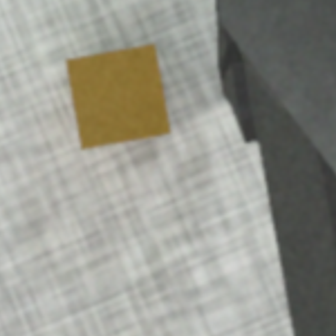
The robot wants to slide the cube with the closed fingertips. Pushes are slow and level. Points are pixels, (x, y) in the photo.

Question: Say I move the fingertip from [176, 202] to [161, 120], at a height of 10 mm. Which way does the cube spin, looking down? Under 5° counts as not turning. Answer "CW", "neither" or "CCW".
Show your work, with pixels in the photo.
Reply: In the photo, it goes mostly up.
The center of mass is at [116, 99].
The push's line passes right of the center of mass.
Pushing up, right of the center of mass, turns it counterclockwise.
Answer: CCW
